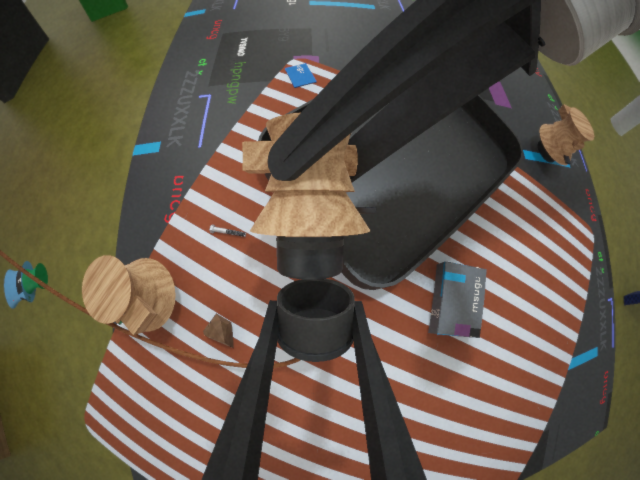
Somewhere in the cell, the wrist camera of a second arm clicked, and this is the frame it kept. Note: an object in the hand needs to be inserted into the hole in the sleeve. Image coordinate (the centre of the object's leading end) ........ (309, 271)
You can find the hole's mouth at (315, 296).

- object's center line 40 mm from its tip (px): (309, 187)
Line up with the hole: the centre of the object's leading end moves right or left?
right
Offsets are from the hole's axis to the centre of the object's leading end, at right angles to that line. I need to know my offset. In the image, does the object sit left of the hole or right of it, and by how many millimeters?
Left of it, 3 mm
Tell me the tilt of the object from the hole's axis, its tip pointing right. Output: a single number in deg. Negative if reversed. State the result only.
0
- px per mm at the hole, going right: 2.0
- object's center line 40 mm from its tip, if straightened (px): (310, 189)
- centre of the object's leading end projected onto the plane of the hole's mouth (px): (310, 296)
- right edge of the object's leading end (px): (341, 270)
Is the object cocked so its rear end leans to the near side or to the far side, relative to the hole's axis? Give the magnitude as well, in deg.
far side, 14°
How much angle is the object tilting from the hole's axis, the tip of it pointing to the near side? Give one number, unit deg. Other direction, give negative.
14
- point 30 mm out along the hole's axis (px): (316, 242)
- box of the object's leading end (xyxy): [278, 264, 341, 279]
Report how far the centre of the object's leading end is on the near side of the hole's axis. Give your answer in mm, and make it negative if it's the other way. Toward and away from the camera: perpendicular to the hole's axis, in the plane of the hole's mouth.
1
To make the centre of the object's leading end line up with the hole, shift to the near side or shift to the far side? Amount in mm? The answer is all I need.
far side, 1 mm
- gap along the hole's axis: 15 mm
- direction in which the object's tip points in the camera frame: [0.00, 0.99, 0.13]
